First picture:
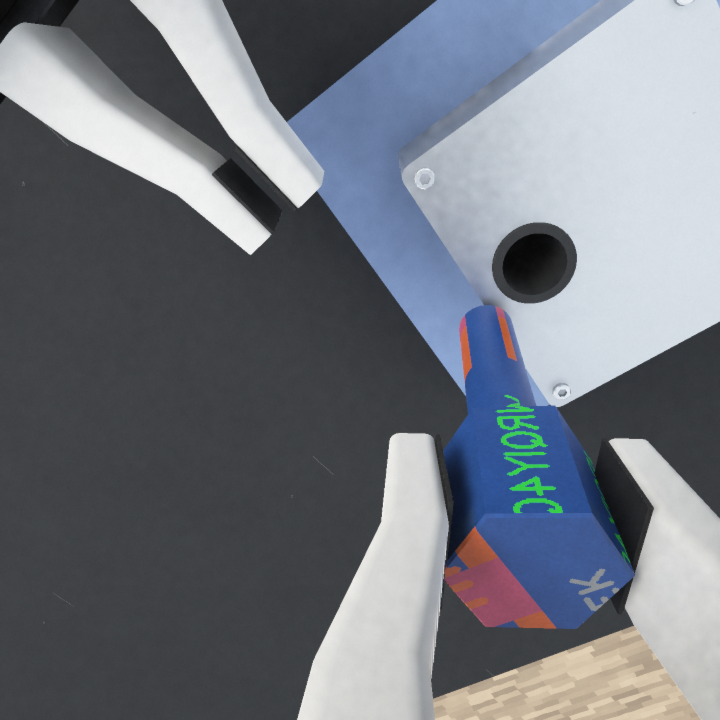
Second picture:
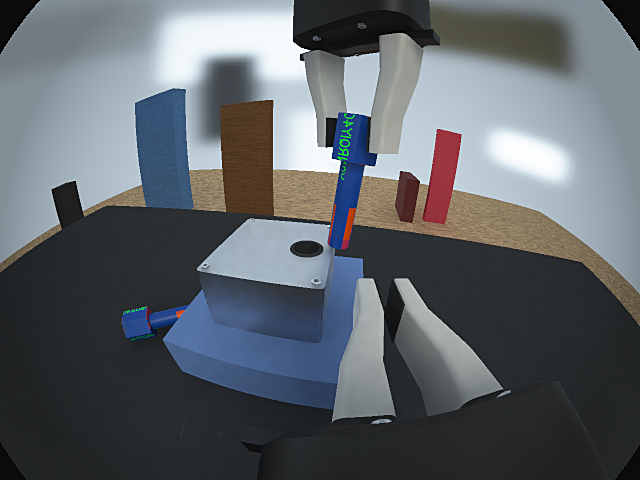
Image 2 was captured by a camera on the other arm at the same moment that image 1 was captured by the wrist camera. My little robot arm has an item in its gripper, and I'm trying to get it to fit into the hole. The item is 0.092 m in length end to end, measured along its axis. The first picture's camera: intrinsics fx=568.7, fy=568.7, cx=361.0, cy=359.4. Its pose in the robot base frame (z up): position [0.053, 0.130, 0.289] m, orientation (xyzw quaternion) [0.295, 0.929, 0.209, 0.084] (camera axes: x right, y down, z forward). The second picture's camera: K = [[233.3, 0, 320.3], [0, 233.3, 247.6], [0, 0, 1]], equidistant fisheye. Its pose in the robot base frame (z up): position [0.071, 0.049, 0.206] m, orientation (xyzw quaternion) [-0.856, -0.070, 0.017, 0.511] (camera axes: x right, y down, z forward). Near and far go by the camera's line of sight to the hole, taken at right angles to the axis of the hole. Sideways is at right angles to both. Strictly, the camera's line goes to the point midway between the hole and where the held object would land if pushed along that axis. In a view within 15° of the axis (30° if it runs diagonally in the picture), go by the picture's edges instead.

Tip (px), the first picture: (485, 329)
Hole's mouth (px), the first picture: (534, 264)
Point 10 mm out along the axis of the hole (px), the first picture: (543, 275)
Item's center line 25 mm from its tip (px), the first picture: (493, 370)
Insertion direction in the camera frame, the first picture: [0.03, -0.44, 0.90]
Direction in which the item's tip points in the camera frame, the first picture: [0.10, -0.50, 0.86]
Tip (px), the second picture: (337, 243)
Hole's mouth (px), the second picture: (306, 247)
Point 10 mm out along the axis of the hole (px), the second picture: (307, 235)
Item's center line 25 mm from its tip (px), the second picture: (343, 212)
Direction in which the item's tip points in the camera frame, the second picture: [-0.14, 0.87, 0.47]
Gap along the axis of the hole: 1 mm
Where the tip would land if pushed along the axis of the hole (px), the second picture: (337, 245)
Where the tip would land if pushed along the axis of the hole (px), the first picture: (485, 327)
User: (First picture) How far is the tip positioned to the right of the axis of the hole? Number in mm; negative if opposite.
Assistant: -22
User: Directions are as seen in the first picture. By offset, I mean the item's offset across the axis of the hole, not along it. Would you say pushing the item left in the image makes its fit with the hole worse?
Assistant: Yes
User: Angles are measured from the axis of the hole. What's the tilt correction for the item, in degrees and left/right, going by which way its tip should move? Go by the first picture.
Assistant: 5.4° left
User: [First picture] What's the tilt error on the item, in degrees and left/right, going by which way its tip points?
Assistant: 5.4° right
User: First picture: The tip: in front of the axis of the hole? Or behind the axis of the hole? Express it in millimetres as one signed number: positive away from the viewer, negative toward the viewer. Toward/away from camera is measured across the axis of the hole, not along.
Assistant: 10
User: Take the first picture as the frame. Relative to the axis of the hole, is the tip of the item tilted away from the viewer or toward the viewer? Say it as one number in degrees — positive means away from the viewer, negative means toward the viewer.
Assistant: -1.2
